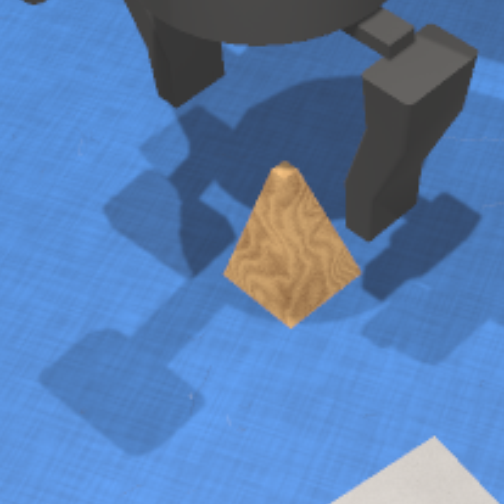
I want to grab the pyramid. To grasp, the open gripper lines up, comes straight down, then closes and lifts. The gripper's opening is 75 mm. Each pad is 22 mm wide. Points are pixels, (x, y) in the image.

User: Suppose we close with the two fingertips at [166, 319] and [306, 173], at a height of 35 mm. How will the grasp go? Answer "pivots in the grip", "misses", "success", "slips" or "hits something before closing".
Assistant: success
